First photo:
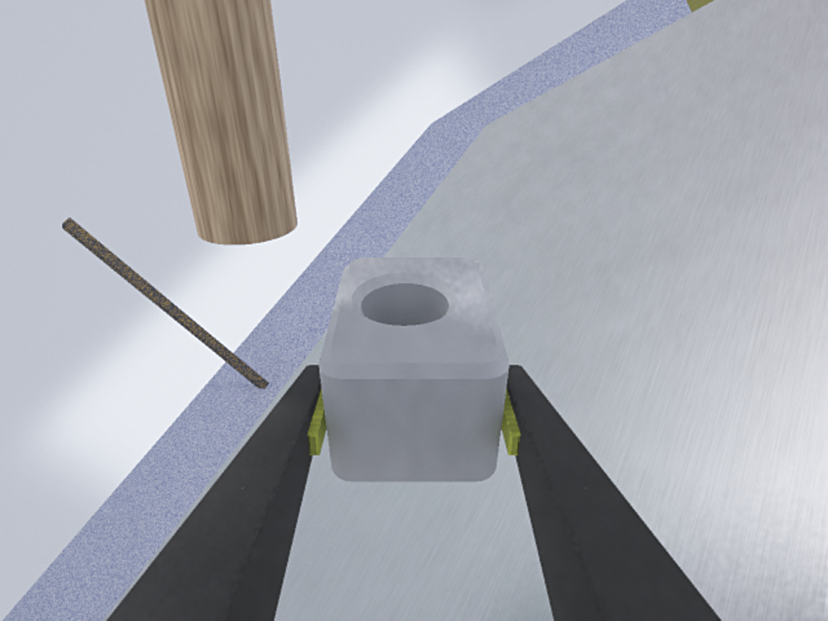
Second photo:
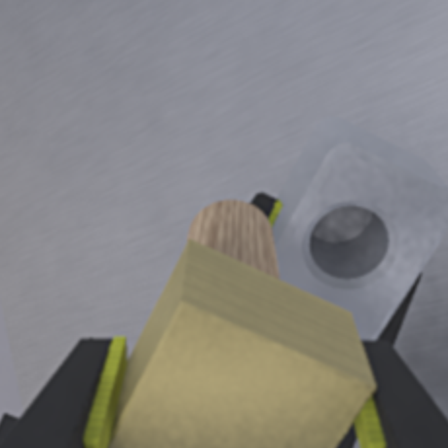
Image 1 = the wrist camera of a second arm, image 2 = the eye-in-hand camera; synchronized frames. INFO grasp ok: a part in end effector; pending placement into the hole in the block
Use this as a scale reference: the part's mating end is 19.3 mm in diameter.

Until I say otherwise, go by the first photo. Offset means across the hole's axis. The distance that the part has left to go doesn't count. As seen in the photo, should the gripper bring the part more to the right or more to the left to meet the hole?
It should bring it more to the right.
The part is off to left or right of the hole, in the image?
Left
